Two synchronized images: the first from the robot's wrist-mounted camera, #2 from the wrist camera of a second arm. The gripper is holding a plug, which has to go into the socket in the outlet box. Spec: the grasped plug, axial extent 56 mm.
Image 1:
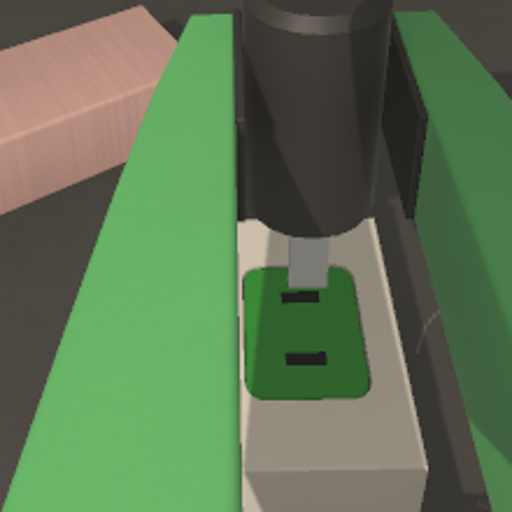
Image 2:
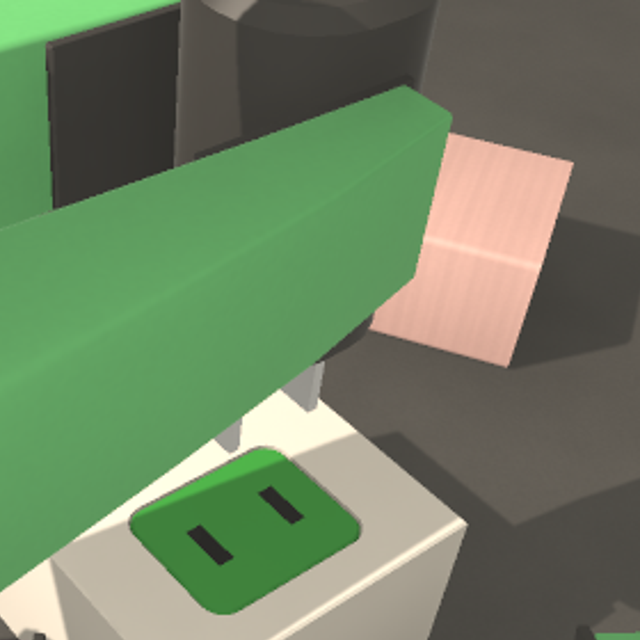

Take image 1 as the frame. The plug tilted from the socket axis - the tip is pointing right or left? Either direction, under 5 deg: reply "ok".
ok

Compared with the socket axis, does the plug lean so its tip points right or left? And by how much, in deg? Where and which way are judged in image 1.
0 deg
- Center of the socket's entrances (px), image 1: [302, 326]
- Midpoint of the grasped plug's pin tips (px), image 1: [303, 253]
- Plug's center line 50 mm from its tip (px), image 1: [314, 12]
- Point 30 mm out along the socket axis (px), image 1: [308, 211]
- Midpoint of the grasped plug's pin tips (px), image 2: [257, 418]
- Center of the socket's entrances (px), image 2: [246, 524]
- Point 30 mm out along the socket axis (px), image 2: [268, 356]
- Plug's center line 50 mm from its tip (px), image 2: [307, 24]
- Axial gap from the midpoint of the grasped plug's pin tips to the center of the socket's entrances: 19.6 mm
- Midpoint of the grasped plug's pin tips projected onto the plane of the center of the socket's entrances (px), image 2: [244, 522]
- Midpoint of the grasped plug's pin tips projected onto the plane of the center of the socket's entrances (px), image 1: [300, 326]

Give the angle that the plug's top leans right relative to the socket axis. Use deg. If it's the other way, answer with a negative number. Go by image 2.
0
